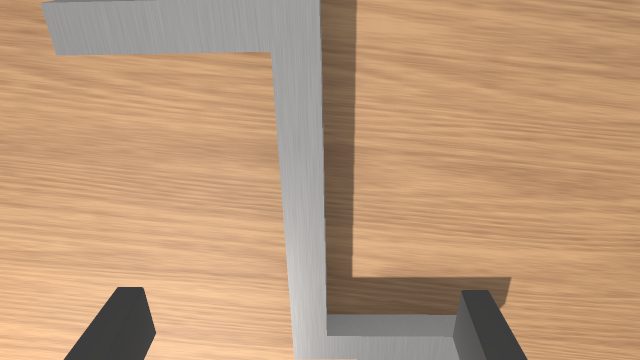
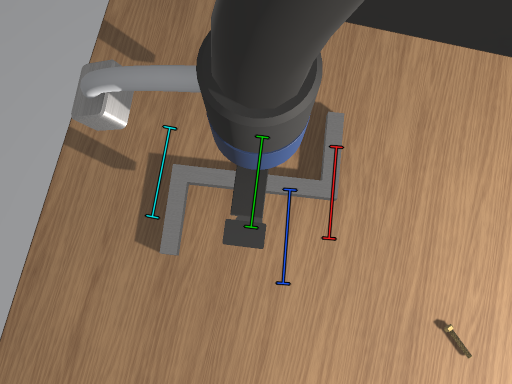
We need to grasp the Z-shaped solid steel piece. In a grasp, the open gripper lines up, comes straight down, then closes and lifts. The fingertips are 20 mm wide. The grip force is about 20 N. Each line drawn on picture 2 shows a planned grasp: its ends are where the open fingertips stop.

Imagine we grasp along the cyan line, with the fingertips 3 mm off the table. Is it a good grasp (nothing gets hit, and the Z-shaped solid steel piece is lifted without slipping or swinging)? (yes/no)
no
